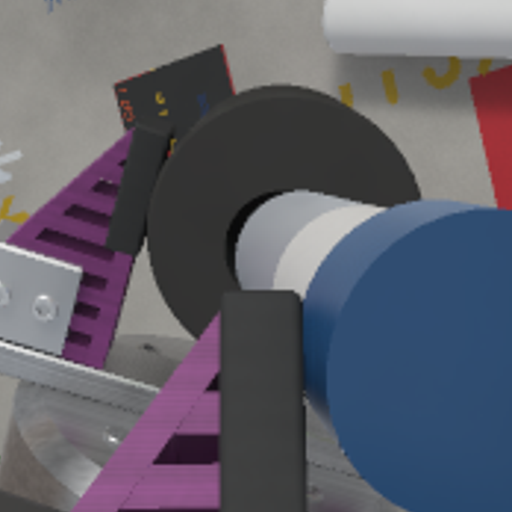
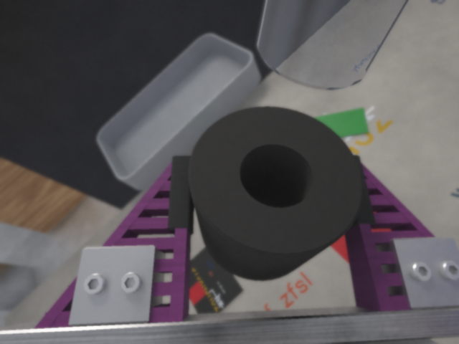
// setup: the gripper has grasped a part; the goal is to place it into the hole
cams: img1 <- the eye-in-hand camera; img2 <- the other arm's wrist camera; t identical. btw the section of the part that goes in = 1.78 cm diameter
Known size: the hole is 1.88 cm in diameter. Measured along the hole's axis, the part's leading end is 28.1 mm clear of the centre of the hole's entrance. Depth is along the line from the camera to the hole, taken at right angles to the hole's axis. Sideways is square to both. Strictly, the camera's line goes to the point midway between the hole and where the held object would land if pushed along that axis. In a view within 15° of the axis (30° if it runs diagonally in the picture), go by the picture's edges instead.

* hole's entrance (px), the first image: (283, 249)
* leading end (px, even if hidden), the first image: (300, 258)
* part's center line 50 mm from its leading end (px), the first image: (397, 319)
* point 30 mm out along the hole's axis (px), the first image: (288, 291)
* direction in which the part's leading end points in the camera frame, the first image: [-0.19, -0.23, 0.95]
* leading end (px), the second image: (309, 60)
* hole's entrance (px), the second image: (276, 173)
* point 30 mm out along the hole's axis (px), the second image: (315, 67)
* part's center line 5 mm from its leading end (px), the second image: (322, 27)
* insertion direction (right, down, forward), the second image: [-0.06, 0.48, 0.88]
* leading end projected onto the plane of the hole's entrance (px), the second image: (276, 159)
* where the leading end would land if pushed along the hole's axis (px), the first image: (293, 224)

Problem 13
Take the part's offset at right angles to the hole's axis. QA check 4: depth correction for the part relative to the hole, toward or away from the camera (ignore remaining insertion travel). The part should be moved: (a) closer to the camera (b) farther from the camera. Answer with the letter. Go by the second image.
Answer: a

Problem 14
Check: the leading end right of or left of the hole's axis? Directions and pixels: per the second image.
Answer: left

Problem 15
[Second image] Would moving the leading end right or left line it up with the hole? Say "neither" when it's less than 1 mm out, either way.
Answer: right

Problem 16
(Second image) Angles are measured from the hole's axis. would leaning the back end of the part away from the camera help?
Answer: no

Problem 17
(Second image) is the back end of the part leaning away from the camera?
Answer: yes
